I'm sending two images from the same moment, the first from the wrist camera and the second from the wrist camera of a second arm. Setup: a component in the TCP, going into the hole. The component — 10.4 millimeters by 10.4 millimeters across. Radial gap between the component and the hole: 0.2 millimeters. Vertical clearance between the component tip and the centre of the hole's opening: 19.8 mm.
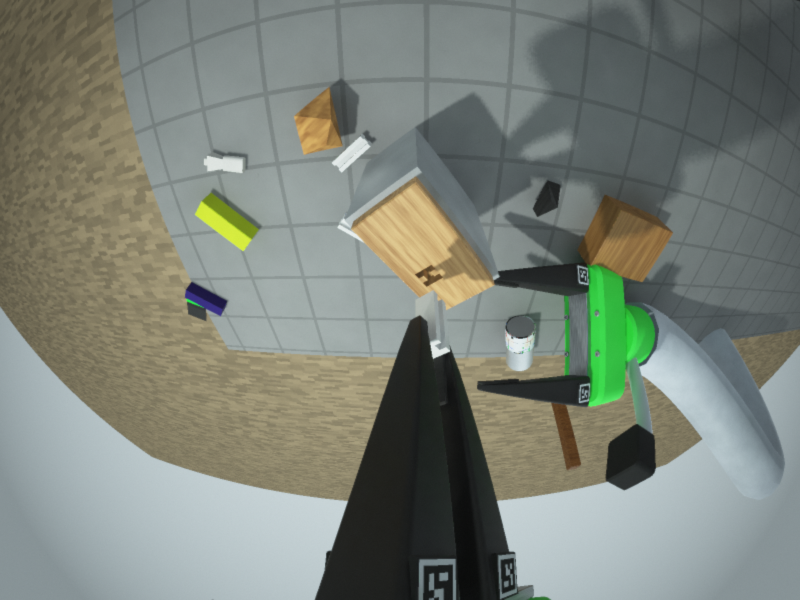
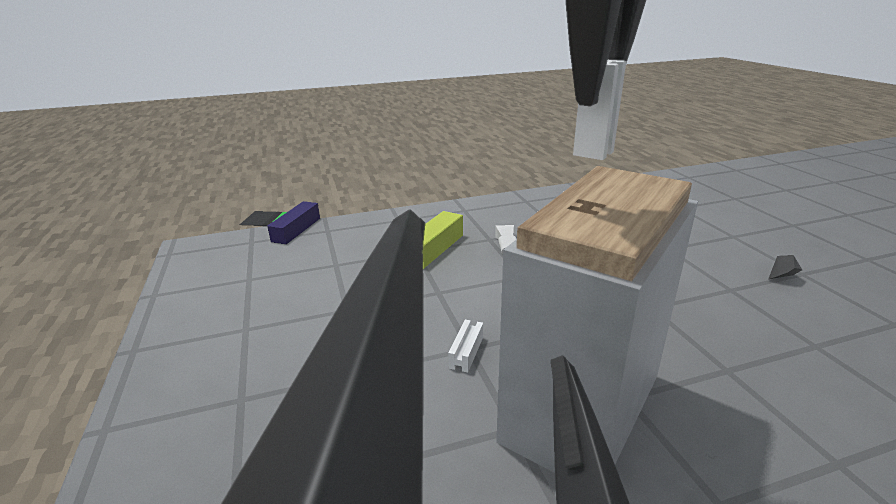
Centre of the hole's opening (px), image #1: [429, 276]
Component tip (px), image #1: [430, 301]
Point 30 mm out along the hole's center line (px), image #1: [431, 316]
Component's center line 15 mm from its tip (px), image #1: [431, 324]
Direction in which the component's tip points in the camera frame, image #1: [0.03, -0.68, 0.74]
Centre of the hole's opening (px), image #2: [586, 206]
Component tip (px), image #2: [593, 153]
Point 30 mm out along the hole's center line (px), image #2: [596, 123]
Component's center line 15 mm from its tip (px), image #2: [598, 109]
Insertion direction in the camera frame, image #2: [0.02, 0.88, 0.48]
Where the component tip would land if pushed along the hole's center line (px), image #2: [586, 206]
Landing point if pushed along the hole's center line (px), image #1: [429, 276]
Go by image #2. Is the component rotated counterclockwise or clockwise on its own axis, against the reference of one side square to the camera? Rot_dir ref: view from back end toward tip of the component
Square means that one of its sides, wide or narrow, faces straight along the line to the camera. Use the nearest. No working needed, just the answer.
Clockwise
